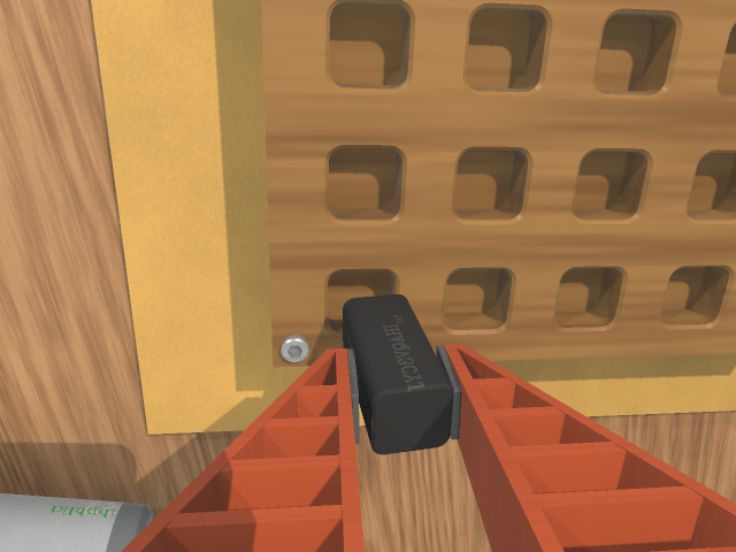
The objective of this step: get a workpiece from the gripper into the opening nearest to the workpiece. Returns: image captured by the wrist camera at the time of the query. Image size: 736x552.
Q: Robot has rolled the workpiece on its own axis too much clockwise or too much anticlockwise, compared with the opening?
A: anticlockwise
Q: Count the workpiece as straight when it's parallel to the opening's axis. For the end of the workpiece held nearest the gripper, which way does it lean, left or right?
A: right
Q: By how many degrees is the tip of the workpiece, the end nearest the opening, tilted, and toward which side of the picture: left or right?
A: 4° to the left
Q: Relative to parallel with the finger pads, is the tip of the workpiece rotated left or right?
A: left
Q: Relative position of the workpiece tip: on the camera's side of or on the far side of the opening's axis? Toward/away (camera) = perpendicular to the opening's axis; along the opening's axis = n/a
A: far side
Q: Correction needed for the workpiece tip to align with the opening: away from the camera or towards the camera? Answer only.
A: towards
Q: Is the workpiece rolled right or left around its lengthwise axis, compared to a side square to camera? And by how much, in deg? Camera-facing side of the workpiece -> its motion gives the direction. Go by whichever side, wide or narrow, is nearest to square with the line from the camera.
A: right, 19°
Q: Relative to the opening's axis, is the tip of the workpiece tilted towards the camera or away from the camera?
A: towards
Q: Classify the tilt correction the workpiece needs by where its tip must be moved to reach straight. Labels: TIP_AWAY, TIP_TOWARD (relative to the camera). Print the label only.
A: TIP_AWAY
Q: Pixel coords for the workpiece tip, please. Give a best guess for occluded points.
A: [374, 323]
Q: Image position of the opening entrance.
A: [361, 303]
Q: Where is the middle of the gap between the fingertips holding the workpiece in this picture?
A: [395, 369]
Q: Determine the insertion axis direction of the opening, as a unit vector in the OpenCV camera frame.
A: [-0.11, -0.38, 0.92]
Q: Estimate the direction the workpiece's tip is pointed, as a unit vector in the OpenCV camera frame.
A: [-0.19, -0.45, 0.87]
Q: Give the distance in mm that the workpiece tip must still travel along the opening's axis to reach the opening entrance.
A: 6.7 mm
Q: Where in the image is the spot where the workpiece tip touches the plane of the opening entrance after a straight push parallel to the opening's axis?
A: [371, 310]
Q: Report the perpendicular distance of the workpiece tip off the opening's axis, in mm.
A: 3.1 mm
